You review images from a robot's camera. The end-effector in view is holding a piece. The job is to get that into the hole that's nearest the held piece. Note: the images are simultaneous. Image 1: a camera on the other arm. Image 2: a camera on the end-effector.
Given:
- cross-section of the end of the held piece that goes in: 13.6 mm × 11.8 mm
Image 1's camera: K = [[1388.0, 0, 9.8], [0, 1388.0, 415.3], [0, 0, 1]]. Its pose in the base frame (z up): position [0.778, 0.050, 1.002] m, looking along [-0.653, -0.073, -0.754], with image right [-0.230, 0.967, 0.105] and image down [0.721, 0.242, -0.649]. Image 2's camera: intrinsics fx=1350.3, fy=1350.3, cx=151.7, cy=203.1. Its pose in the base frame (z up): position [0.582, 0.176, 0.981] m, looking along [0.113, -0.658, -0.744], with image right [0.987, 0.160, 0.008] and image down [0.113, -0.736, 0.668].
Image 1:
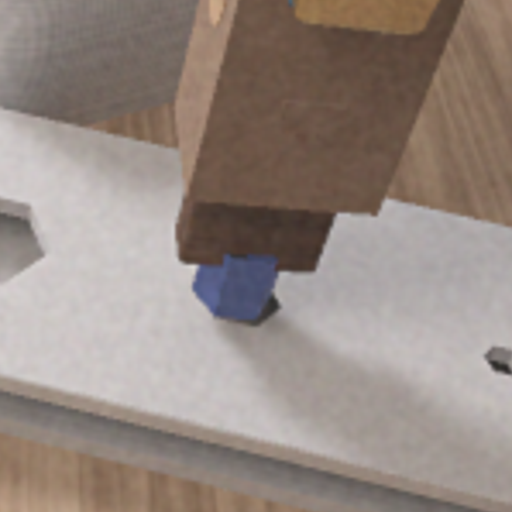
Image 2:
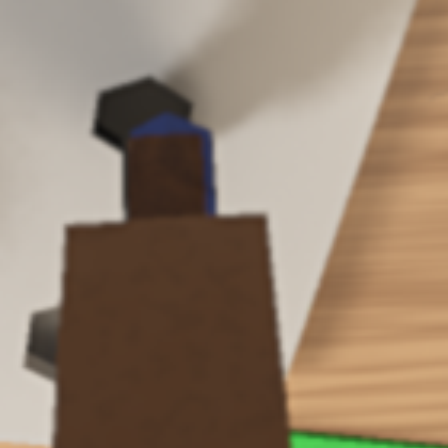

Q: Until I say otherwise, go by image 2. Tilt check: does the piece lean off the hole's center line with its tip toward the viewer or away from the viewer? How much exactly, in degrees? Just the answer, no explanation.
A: 0°
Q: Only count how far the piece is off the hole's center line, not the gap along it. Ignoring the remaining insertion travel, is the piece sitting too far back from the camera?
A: Yes.
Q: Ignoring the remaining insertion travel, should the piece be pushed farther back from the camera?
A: No.
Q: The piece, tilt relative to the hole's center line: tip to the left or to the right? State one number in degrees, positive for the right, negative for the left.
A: 0
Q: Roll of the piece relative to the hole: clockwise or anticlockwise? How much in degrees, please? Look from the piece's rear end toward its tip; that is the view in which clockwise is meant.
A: 13° anticlockwise
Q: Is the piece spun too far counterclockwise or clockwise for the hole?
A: Counterclockwise
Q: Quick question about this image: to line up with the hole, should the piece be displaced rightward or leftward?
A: It should be displaced leftward.
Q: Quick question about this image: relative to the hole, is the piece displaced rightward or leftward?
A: It's displaced rightward.
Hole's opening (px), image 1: (239, 297)
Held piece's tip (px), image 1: (230, 294)
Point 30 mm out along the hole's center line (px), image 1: (284, 158)
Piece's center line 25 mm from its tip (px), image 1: (267, 178)
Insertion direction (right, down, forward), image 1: [-0.11, 0.65, 0.75]
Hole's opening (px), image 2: (141, 119)
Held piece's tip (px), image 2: (169, 151)
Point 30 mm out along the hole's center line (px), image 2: (142, 280)
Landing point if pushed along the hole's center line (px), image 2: (168, 134)
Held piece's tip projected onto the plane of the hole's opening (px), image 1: (225, 310)
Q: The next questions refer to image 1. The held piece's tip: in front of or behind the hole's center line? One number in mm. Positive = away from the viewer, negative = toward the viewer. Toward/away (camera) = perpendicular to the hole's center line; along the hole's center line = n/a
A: -4.1
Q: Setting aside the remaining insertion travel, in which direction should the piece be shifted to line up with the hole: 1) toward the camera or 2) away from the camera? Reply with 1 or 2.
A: 2
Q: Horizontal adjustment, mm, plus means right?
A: 1.6 mm
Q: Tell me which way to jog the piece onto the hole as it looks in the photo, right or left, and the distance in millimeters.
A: Right, 1.6 millimeters
